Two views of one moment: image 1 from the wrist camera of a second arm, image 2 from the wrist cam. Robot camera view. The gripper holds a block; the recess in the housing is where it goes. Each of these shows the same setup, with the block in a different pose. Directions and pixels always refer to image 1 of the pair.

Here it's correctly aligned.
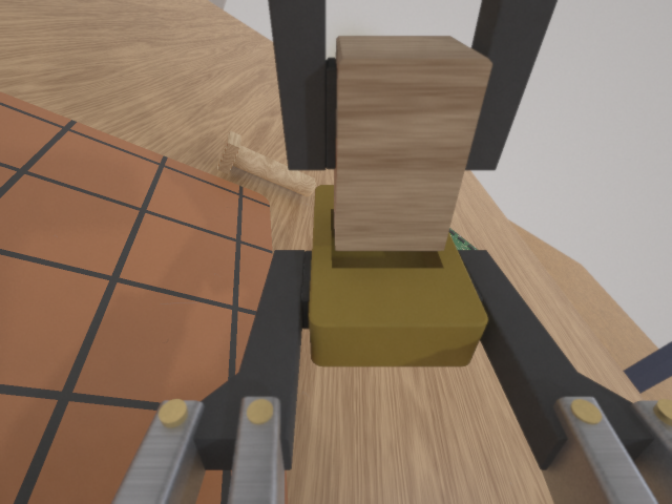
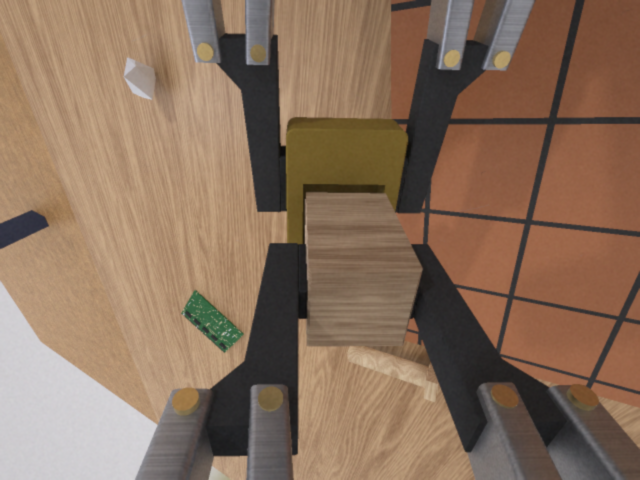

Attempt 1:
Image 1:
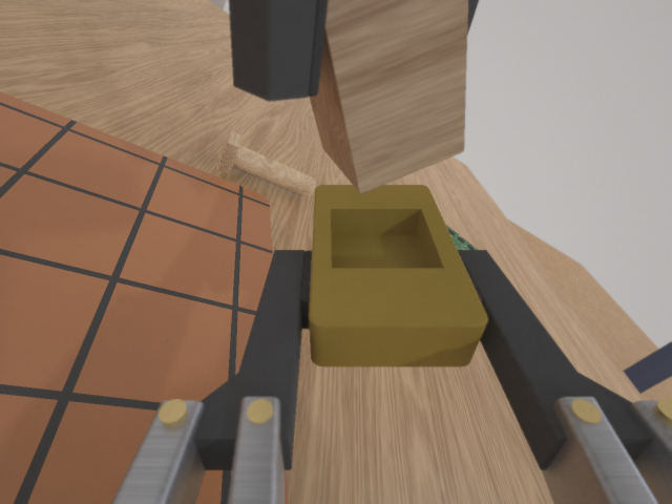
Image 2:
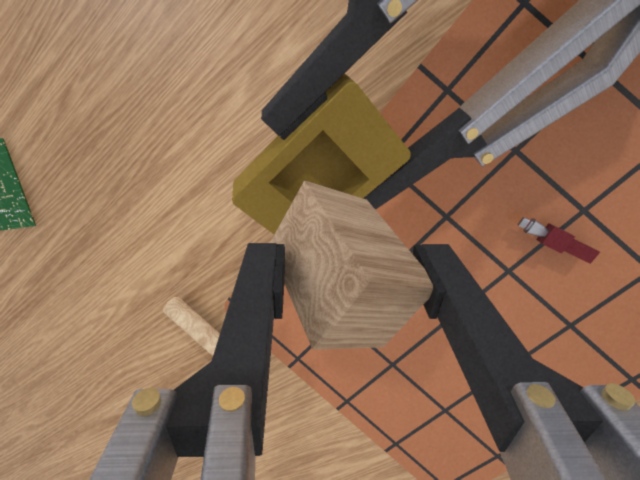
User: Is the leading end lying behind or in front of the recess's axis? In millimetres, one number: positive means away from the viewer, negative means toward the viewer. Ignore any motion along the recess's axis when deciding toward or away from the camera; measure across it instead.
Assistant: 6.4
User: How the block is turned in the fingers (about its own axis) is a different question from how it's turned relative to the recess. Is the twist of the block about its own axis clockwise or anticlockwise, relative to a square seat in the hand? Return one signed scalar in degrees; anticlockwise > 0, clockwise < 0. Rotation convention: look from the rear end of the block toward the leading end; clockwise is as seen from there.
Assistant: -28
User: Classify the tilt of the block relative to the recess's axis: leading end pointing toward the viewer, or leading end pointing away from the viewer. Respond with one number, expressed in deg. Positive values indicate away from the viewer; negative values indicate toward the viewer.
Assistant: 7

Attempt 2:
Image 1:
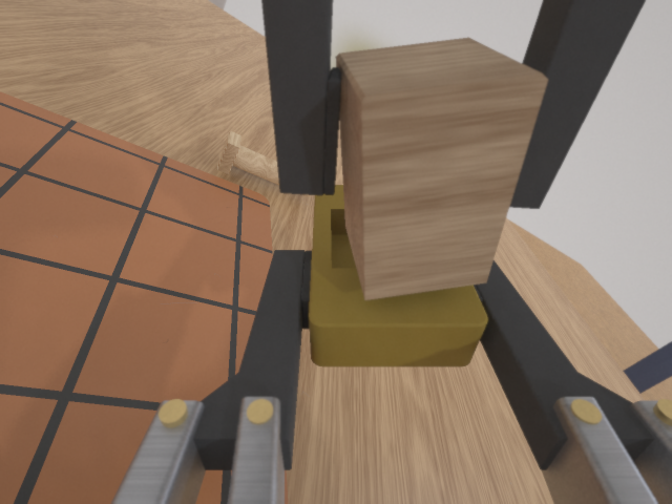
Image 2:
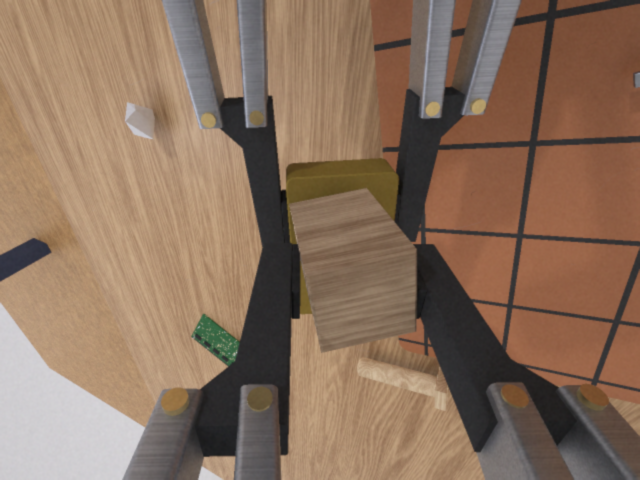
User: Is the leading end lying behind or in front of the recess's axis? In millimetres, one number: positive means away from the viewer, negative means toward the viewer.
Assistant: -13.6
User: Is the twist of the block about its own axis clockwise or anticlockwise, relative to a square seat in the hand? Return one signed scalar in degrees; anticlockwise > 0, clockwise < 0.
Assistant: 10
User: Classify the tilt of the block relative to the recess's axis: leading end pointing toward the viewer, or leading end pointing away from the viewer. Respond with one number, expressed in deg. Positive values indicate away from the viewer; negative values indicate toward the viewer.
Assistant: 4

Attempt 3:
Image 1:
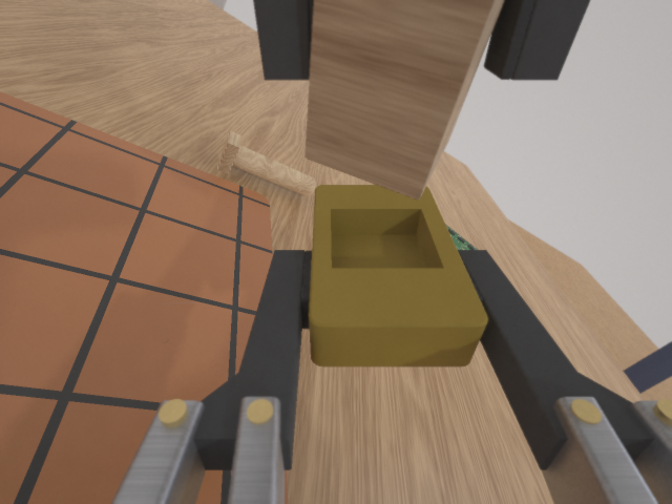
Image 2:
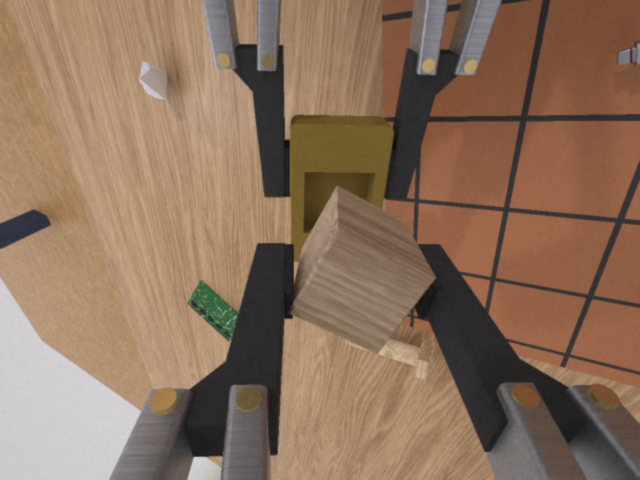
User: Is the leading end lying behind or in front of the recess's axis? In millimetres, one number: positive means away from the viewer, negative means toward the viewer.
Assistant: -1.2
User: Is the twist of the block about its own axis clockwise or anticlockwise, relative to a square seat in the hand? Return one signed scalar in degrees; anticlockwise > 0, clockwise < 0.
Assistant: -26
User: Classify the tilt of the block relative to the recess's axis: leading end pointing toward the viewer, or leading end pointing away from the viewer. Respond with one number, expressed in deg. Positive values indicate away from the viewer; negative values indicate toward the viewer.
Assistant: 9
